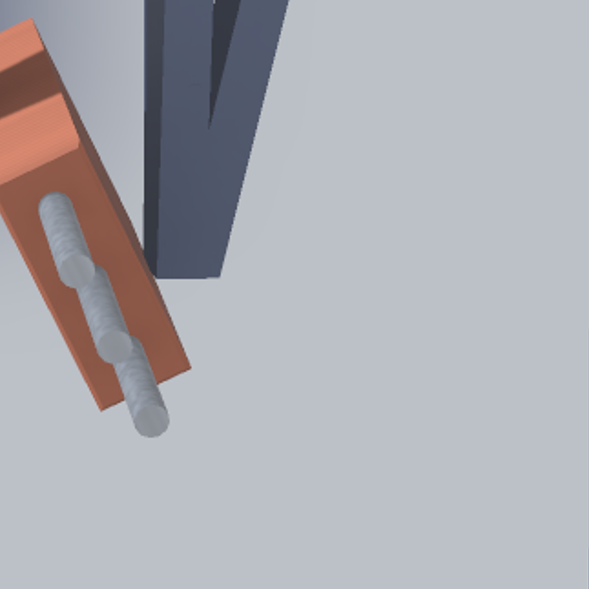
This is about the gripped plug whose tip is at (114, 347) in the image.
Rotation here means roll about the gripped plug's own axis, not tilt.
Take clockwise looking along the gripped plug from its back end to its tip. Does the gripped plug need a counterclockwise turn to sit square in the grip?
yes
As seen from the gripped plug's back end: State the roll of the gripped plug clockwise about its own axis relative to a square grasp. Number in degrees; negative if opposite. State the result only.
27
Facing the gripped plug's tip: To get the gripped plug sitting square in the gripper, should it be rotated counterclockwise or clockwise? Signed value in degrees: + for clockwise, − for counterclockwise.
27
